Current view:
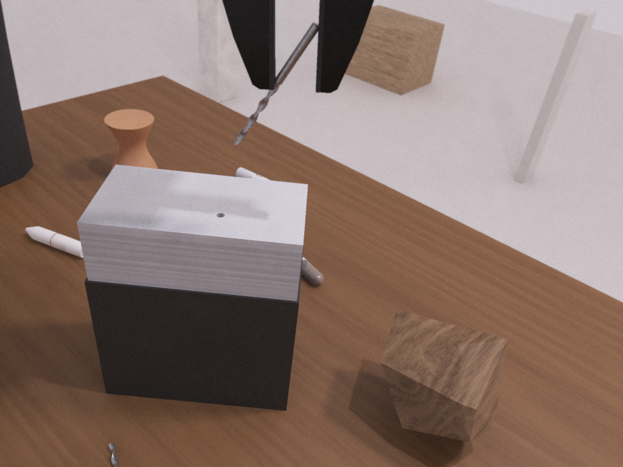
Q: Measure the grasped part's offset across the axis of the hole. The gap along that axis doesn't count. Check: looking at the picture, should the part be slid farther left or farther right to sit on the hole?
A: Farther left

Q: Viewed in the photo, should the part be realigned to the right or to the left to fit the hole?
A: Left

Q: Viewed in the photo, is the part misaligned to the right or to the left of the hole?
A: Right

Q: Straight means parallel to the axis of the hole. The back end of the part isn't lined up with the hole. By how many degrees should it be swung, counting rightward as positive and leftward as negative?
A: -28°

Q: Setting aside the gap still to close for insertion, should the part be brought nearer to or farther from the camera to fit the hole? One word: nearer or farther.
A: farther

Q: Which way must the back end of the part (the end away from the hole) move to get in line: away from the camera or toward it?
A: Away from the camera

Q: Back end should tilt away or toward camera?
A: away
